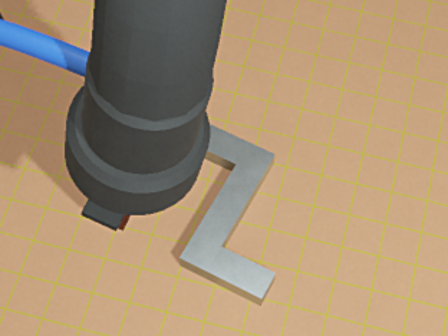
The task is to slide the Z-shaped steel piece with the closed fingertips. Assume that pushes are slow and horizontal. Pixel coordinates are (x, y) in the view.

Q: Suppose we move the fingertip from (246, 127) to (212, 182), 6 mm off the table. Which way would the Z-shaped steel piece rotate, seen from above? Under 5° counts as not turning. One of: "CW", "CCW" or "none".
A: CCW
